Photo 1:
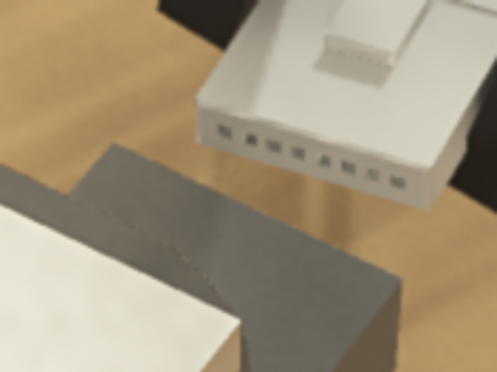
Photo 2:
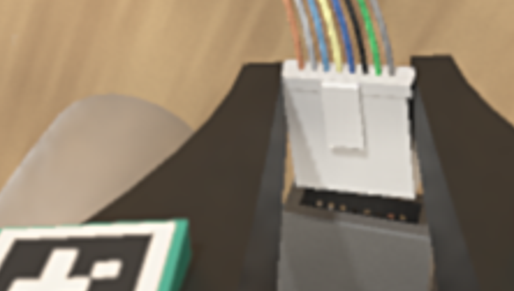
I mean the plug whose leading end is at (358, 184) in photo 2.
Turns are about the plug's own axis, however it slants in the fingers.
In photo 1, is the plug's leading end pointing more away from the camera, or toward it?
Toward

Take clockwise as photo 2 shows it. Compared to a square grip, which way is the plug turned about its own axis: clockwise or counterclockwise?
Clockwise

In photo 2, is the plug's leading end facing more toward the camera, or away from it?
Away

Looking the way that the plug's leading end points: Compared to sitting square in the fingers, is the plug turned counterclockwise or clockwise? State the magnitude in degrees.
18 degrees clockwise
